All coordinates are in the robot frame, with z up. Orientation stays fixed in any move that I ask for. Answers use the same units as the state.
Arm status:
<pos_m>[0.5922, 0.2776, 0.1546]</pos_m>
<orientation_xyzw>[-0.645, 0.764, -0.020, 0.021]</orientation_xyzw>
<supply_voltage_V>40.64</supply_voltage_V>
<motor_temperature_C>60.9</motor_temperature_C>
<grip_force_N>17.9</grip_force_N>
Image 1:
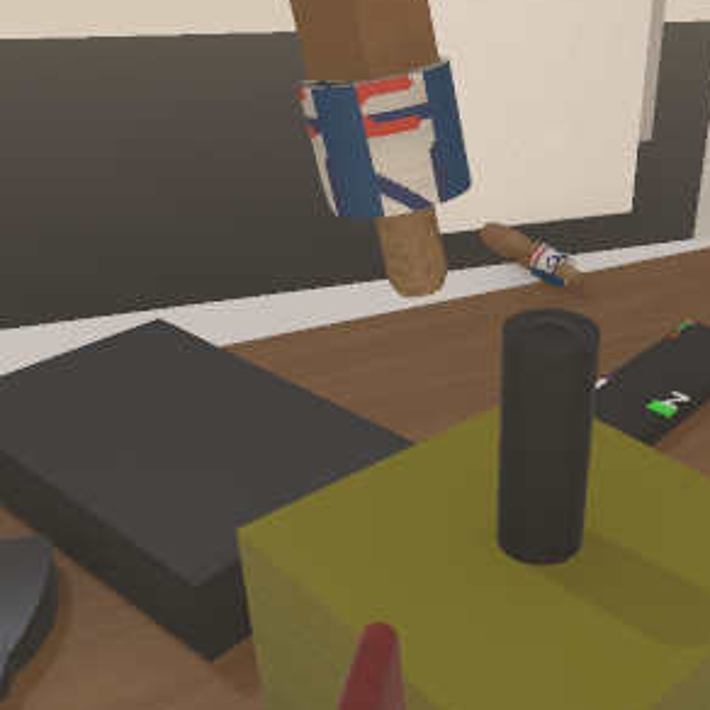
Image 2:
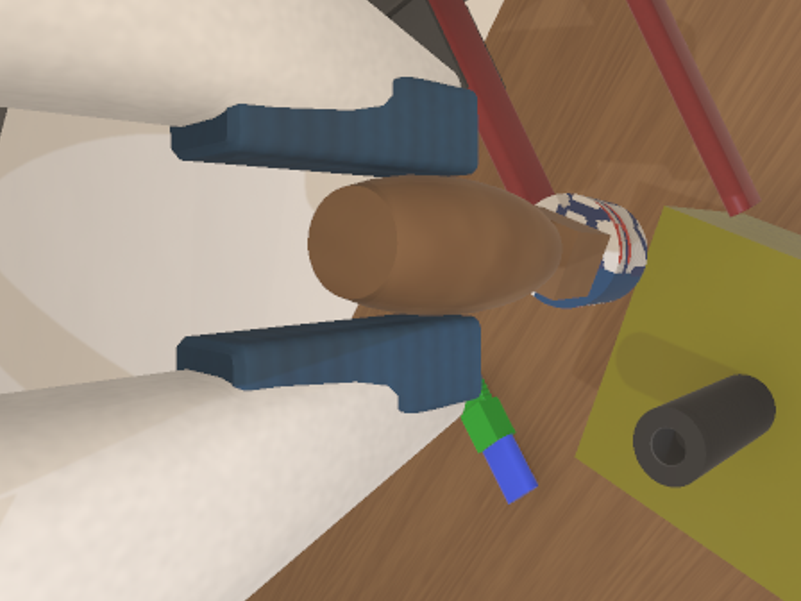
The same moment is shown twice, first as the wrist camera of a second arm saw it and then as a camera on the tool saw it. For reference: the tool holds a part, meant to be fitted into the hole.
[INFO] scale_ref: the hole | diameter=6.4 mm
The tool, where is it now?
[0.5922, 0.2776, 0.1546]
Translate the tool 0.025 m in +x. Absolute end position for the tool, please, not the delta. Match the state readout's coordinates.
[0.6172, 0.2776, 0.1546]
